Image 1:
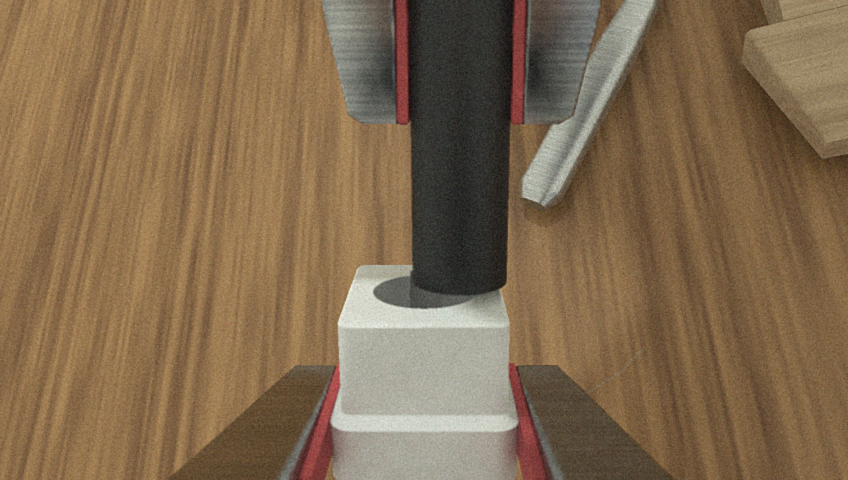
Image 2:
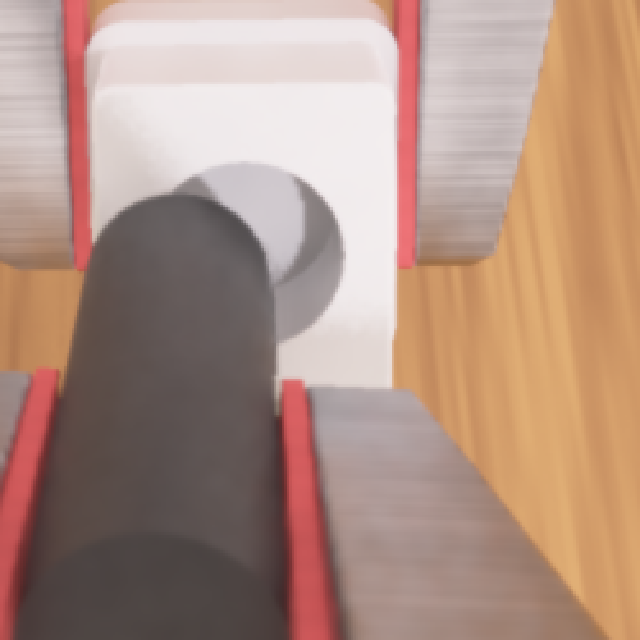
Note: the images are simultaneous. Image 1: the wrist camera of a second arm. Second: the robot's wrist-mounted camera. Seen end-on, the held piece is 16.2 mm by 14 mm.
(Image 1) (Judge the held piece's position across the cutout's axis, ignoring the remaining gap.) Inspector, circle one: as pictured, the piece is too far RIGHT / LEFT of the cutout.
Right
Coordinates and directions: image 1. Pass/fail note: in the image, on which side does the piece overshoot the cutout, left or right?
Right
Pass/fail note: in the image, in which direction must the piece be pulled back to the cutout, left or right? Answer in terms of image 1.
Left
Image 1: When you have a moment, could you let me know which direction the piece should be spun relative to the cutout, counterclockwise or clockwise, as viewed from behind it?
Counterclockwise
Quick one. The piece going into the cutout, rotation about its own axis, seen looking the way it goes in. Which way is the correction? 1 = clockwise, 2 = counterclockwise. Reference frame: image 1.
2
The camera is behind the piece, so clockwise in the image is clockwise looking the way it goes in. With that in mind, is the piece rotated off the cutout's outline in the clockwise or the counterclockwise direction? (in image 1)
It's rotated off in the clockwise direction.
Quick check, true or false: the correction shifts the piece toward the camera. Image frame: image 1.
True
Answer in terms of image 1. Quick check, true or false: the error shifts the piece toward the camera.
False
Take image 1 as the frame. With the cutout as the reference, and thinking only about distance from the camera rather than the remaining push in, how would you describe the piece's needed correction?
Closer to the camera
